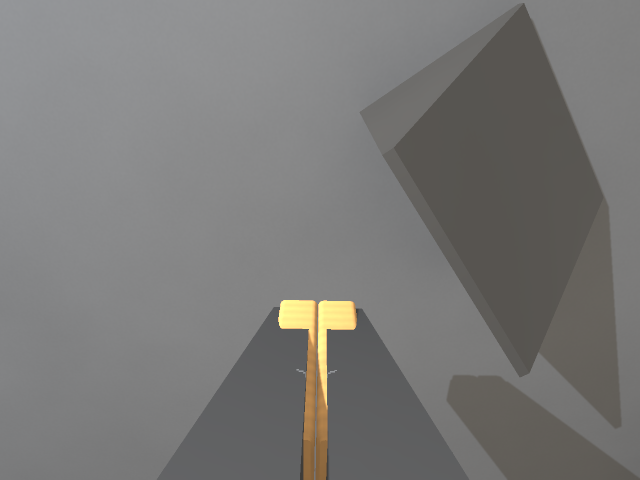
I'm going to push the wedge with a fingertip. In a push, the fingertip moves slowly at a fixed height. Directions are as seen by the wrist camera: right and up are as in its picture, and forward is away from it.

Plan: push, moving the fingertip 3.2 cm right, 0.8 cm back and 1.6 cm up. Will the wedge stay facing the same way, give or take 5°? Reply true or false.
true

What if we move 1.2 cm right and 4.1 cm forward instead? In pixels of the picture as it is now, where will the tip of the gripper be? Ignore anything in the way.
(359, 294)

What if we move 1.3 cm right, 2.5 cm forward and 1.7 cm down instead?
(368, 368)
